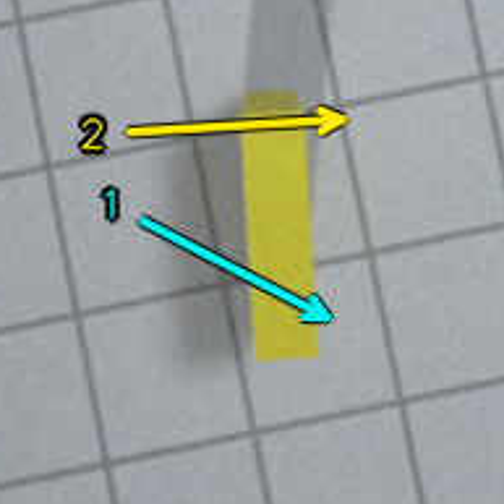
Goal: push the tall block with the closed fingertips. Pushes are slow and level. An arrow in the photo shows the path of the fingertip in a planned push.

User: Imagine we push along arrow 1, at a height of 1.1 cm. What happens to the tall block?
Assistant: It slides, and turns counterclockwise by about 35° (seen from above).
